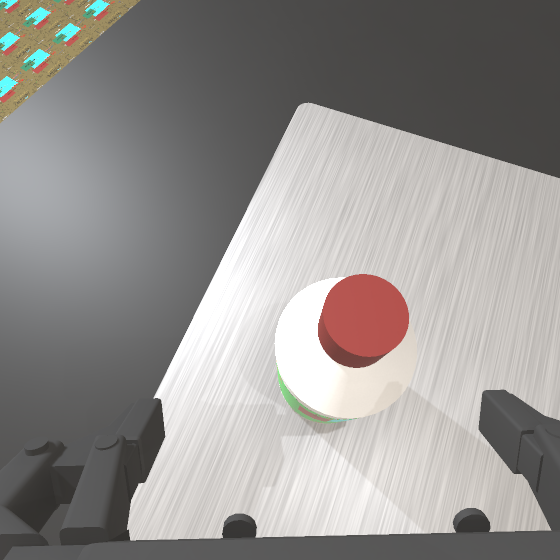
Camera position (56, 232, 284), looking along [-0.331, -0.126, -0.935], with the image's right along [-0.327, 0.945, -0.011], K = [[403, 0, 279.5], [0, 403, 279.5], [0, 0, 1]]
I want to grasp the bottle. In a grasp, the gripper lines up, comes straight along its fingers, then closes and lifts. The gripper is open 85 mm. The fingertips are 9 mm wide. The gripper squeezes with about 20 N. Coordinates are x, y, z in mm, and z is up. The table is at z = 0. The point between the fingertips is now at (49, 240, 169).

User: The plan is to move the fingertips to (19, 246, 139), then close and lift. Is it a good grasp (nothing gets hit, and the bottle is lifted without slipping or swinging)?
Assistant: Yes.

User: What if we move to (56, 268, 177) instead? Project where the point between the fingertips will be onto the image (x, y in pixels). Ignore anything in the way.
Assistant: (425, 483)

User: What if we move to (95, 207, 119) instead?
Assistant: (182, 517)
